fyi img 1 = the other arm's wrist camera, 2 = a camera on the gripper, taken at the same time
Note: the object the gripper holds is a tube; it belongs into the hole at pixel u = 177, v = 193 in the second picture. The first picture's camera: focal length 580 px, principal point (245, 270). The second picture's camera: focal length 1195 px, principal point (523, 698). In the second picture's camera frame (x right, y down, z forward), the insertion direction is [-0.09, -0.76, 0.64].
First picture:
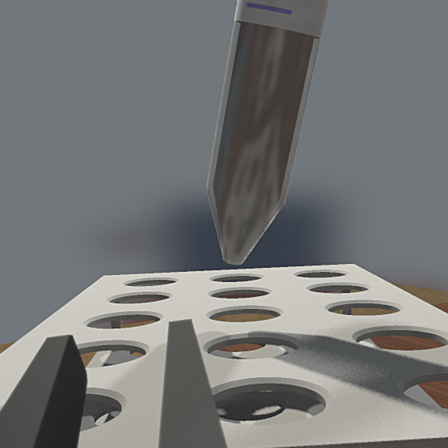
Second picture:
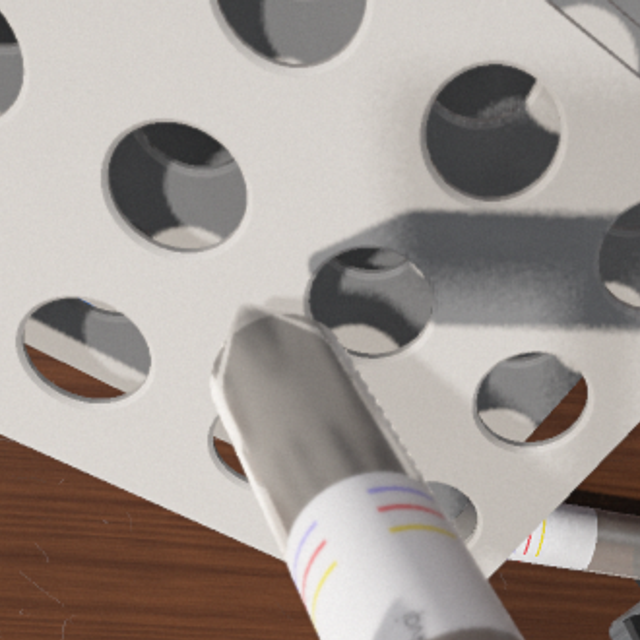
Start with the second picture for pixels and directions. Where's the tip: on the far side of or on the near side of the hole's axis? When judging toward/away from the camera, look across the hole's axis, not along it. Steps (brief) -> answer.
The second picture: tip at (248, 317), hole at (177, 193)
The first picture: tip at (232, 261), hole at (244, 313)
Let g be the gap along the axis, d the offset away from the second picture's camera, and s the offset to the right in the second picture
s ≈ 14.2 mm
In the second picture it looks 15.8 mm out along the axis: 0.47 g + 0.88 d - 0.06 s = 15.8
In the first picture it looks 15.2 mm out along the axis: 0.98 g - 0.08 d - 0.2 s = 15.2
Solving: g = 19.1 mm, d = 8.7 mm
So: Far side
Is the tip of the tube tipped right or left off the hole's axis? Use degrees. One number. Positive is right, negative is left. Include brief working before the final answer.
Tip at (248, 317)
50 mm back along its center line: (338, 486)
If it were straight, that would be at (229, 512)
The difference has a component of 102.6 px right
At about 7.15 px/mm, that's 102.6 / 7.15 = 14.3 mm
Its rear end leans asin(14.3 / 50) = 17° that way, so its tip points left
So: -17
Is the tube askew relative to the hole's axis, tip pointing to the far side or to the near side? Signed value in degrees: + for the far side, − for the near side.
8
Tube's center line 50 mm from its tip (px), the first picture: (267, 83)
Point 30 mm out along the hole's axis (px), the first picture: (240, 220)
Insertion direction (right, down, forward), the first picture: [0.04, 0.99, 0.14]
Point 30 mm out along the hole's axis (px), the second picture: (159, 287)
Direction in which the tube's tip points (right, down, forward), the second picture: [-0.40, -0.68, 0.62]
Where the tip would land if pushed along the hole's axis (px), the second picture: (254, 259)
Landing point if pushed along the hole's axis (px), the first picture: (235, 325)
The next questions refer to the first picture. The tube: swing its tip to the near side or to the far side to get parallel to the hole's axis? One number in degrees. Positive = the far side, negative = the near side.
-13
